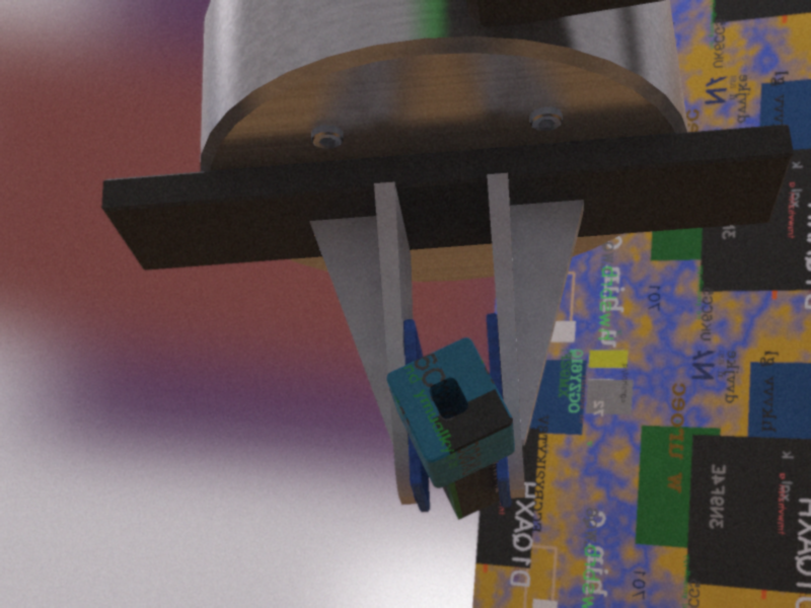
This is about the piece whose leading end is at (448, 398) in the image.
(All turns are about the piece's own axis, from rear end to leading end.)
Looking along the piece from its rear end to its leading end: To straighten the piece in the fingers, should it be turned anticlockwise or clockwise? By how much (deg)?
22° anticlockwise
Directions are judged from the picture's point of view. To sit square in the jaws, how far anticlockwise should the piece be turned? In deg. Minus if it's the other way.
-22
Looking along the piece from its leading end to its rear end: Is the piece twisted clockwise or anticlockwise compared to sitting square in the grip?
anticlockwise
